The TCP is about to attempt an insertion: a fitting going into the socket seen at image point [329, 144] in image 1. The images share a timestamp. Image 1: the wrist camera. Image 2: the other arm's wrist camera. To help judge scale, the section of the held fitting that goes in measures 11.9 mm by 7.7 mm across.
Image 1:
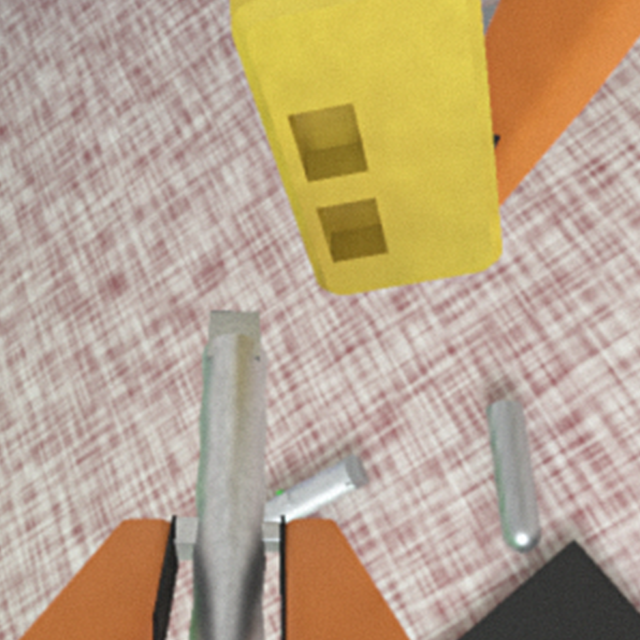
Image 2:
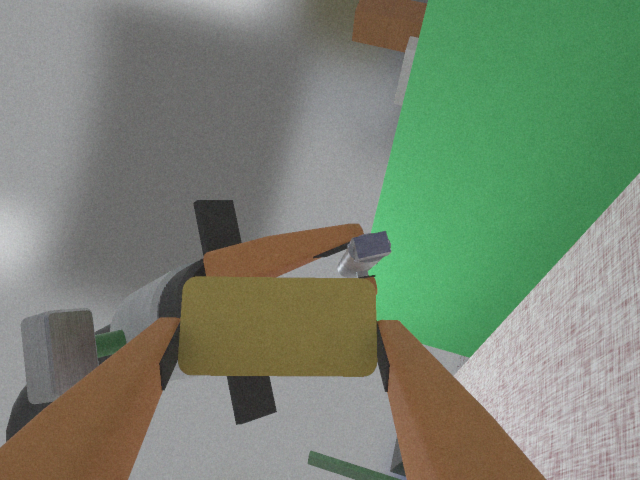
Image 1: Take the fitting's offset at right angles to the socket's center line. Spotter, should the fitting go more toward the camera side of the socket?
Yes

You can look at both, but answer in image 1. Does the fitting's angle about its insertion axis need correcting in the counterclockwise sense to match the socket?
Yes.

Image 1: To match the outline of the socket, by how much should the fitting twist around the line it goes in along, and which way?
Anticlockwise, 13.4°.

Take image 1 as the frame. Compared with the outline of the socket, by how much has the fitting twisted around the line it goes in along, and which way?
Clockwise, 13.4°.

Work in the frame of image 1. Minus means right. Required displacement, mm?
-14.6 mm

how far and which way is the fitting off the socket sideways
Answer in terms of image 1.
14.6 mm left

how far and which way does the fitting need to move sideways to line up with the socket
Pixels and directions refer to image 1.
14.6 mm right

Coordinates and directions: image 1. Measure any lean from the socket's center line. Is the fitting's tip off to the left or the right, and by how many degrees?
The right, 2.7°

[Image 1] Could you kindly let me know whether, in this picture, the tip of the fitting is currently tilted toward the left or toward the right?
The tip is tilted toward the right.
